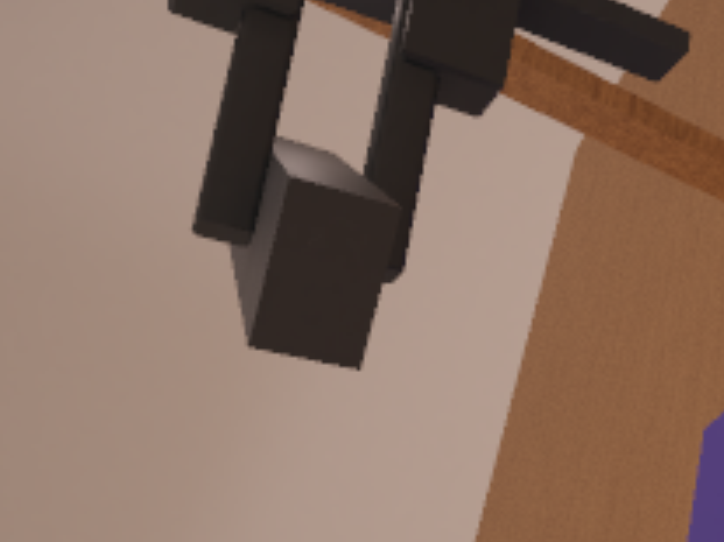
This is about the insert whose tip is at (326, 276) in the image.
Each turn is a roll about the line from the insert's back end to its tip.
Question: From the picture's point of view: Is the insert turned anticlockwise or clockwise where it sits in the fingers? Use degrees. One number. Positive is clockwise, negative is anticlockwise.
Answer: 0
